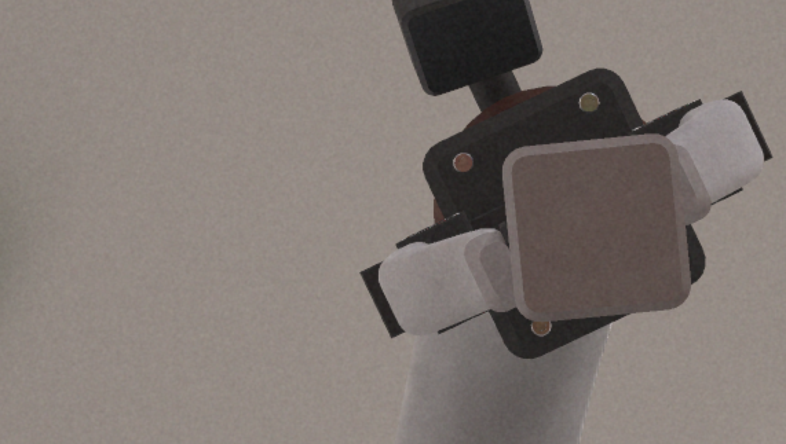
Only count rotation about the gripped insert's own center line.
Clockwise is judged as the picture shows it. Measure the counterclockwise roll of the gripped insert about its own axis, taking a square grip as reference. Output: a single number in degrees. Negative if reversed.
-20
